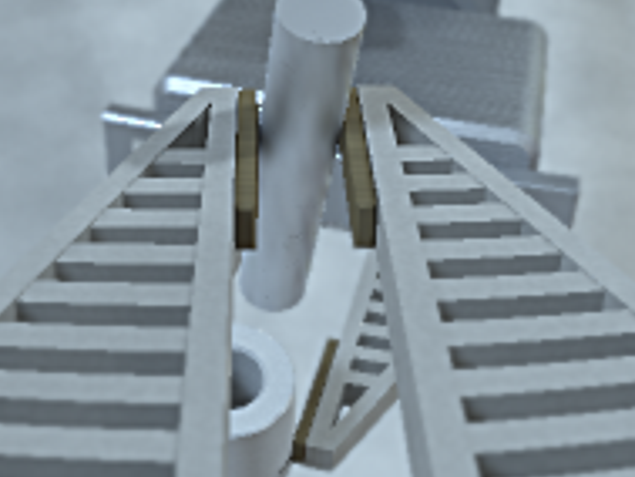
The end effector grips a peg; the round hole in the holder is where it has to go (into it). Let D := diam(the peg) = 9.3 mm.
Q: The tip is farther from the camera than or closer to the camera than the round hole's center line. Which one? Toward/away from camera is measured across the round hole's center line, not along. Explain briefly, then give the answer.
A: Tip at (272, 283), round hole at (226, 377)
Gap along the axis ≈ 17.4 mm
Pushed straight in, it lands at (273, 351)
Its miss has a component of 24.5 px farther from the camera
Scale that way ≈ 5.57 px/mm
Offset = 24.5 / 5.57 = 4.4 mm
So: Farther

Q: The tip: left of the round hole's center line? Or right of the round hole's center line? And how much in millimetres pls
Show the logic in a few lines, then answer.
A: Tip at (272, 283), round hole at (226, 377)
Gap along the axis ≈ 17.4 mm
Pushed straight in, it lands at (273, 351)
Its miss has a component of 47.3 px right
Scale that way ≈ 6.74 px/mm
Offset = 47.3 / 6.74 = 7.0 mm
So: Right, 7.0 mm

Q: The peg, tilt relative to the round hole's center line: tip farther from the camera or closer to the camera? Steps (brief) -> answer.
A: If it were straight, the peg would be seen about 37° from end-on
It's seen about 32° from end-on
Its rear end leans 37 - 32 = 5° closer to the camera, so its tip points farther from the camera
So: Farther

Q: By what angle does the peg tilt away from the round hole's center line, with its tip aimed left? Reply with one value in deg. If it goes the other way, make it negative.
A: 5
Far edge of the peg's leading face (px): (271, 256)
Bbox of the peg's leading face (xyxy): [239, 256, 305, 312]
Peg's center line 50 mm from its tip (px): (318, 22)
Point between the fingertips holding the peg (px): (297, 108)
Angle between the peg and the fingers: 69°
